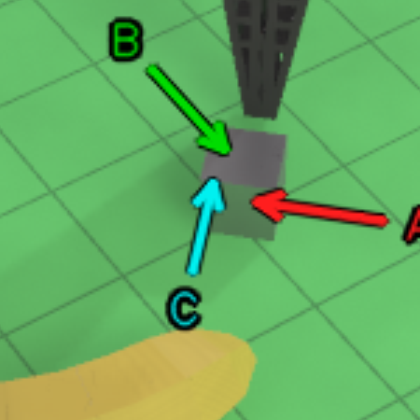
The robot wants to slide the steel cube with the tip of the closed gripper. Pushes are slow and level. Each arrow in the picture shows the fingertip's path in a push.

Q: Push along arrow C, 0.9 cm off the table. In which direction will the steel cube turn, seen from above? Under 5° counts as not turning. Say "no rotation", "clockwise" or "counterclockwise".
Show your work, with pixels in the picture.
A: The push goes from [192, 271] to [213, 183].
In the picture, it goes mostly up.
The center of mass is at [243, 183].
The push's line passes left of the center of mass.
Pushing up, left of the center of mass, turns it clockwise.
Answer: clockwise
